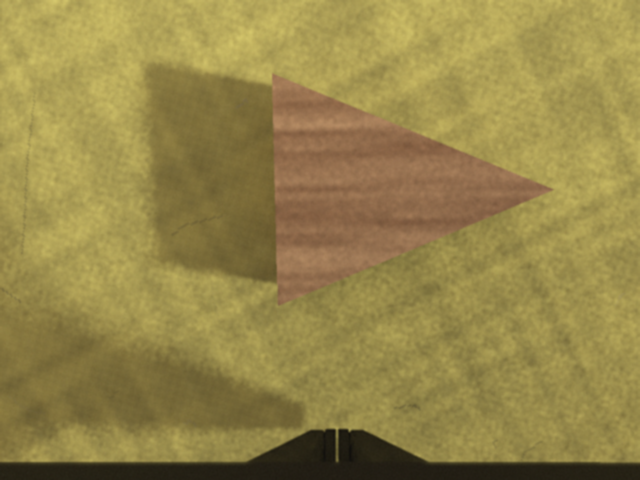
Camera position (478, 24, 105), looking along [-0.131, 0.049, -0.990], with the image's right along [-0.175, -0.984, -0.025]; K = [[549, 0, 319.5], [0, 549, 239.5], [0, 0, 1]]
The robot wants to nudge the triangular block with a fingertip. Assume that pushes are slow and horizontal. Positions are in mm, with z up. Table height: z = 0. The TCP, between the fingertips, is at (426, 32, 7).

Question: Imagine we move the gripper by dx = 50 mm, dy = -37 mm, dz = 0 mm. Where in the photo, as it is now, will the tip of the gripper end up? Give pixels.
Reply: (494, 146)

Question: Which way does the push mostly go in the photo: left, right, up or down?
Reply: up

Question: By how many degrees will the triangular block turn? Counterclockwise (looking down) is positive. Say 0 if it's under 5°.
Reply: 32
